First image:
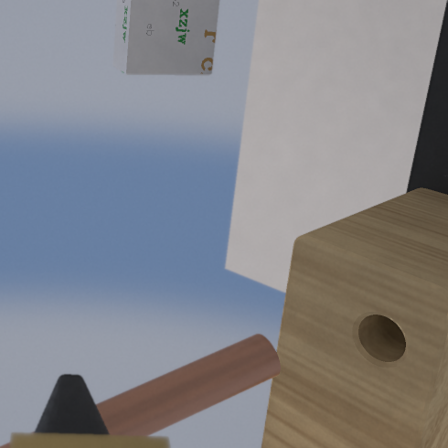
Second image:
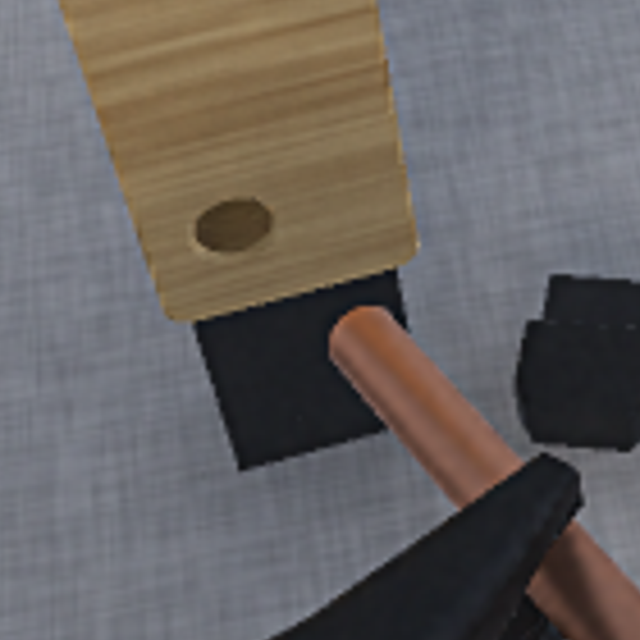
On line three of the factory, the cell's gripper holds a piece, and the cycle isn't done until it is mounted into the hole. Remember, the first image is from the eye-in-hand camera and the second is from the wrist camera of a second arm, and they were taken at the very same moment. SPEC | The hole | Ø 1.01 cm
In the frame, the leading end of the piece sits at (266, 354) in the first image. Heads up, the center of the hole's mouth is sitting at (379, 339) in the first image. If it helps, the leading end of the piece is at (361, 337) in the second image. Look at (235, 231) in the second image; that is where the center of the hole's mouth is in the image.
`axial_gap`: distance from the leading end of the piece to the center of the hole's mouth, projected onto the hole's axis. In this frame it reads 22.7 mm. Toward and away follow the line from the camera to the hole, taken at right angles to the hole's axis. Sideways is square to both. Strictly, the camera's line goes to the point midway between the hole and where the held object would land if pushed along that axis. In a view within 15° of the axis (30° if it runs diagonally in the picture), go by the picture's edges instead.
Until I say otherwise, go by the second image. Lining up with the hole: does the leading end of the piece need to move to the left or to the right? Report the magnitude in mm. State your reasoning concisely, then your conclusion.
Leading end at (361, 337), hole at (235, 231)
Gap along the axis ≈ 22.7 mm
Pushed straight in, it lands at (323, 203)
Its miss has a component of 92.2 px to the right
Scale that way ≈ 7.88 px/mm
Offset = 92.2 / 7.88 = 11.7 mm
Final answer: 11.7 mm left
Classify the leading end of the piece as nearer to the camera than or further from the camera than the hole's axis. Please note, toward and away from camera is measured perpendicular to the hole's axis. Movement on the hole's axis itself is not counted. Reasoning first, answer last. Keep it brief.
The second image: leading end at (361, 337), hole at (235, 231)
The first image: leading end at (266, 354), hole at (379, 339)
Let g be the gap along the axis, d the offset away from the second image's camera, and s the offset to the right in the second image
s ≈ 11.7 mm
In the second image it looks 16.0 mm out along the axis: 0.75 g + 0.67 d - 0.02 s = 16.0
In the first image it looks 19.2 mm out along the axis: 0.58 g - 0.67 d + 0.47 s = 19.2
Solving: g = 22.5 mm, d = -1.0 mm
Final answer: nearer
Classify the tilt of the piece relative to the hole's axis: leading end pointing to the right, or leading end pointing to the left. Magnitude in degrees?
16° left
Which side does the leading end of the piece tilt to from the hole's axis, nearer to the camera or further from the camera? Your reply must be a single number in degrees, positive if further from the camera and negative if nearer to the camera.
+13
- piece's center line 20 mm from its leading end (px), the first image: (179, 393)
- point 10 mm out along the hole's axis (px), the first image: (354, 356)
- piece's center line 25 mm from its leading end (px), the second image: (461, 452)
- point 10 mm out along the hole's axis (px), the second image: (249, 289)
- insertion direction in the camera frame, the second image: [-0.28, -0.68, 0.68]
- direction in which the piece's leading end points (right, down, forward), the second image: [-0.52, -0.42, 0.75]
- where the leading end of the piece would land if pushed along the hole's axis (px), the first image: (327, 320)
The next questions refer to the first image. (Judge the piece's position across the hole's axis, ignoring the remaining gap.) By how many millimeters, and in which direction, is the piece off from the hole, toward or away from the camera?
7.9 mm away from the camera
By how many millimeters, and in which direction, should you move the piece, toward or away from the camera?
7.9 mm toward the camera
